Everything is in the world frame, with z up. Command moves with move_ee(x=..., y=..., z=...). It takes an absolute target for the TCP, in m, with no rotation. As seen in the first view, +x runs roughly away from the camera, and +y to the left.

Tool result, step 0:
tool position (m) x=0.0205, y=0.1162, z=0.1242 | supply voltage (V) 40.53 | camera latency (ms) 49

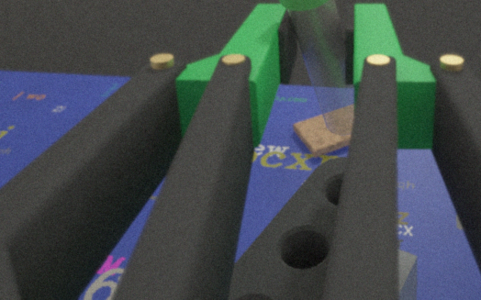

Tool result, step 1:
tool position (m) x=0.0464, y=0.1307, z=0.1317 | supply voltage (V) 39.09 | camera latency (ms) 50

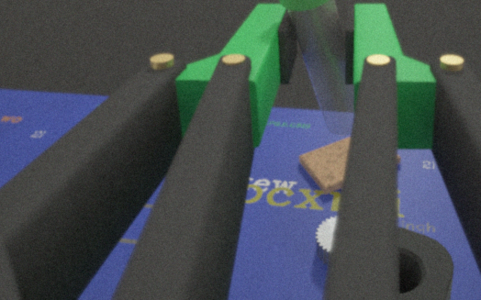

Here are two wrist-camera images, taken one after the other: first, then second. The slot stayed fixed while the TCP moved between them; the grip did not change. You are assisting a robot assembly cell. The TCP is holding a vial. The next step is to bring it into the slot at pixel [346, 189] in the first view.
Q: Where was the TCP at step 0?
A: x=0.0205, y=0.1162, z=0.1242
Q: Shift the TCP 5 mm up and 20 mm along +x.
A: move_ee(x=0.0664, y=0.1307, z=0.1367)
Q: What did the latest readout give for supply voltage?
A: 39.09 V
